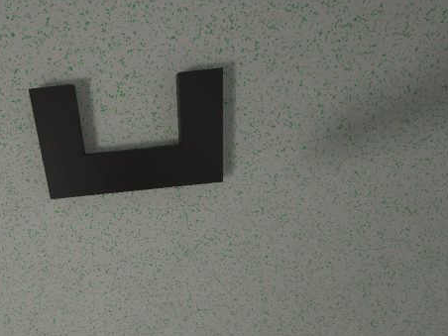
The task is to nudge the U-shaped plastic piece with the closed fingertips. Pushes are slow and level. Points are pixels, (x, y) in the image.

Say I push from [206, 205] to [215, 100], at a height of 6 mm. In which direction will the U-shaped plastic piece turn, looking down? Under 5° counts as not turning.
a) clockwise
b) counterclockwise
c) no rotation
b
